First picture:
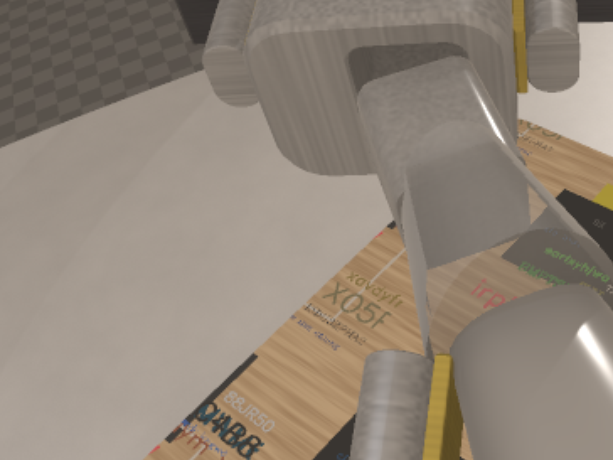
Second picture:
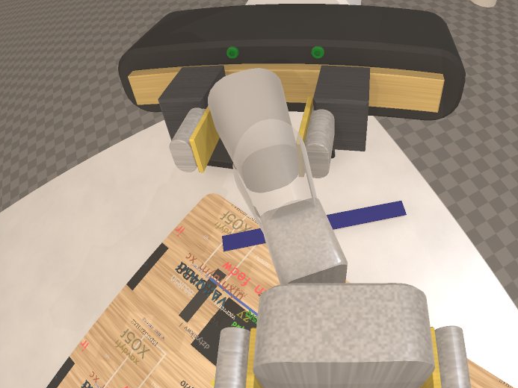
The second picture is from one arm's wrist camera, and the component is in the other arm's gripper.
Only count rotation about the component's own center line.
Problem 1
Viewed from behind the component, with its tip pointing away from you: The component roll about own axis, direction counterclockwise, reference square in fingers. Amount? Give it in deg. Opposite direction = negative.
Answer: 2
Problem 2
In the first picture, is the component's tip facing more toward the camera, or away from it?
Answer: away
